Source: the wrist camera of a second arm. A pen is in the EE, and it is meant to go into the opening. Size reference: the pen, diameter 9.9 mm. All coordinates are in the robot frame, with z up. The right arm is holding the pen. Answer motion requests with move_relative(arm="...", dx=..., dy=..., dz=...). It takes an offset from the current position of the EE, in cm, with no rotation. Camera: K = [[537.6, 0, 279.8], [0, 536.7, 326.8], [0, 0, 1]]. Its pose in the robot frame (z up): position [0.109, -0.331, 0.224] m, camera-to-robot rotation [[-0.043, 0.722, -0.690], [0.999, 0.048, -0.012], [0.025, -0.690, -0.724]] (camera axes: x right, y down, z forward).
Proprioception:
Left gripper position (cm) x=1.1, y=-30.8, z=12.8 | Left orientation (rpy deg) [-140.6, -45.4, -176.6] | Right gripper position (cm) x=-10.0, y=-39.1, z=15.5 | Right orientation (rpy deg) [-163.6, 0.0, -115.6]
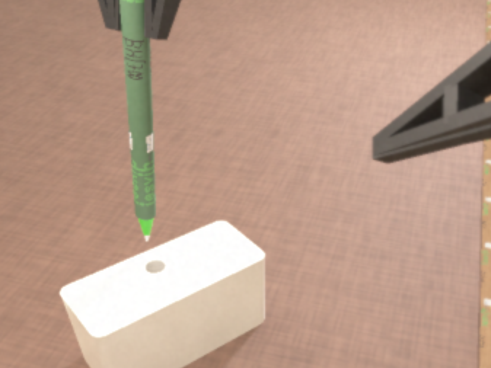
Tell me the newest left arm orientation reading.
[-140.6, -45.4, -176.6]
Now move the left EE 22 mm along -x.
move_relative(arm="left", dx=-2.2, dy=0.0, dz=0.0)
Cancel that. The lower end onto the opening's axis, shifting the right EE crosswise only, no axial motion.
move_relative(arm="right", dx=1.2, dy=0.6, dz=0.0)
